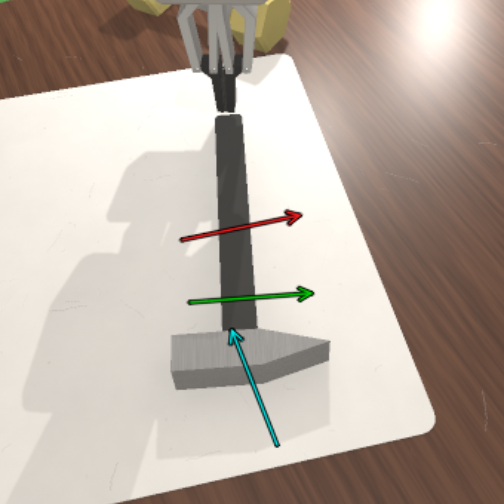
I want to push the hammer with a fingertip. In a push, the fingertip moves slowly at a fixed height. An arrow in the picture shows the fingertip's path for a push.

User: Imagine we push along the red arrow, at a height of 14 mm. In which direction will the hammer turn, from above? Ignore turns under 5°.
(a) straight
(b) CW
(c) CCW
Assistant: b

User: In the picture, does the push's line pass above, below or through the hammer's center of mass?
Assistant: Above it

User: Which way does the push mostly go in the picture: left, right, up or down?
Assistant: right

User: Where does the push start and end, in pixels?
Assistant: From [181, 239] to [299, 215]
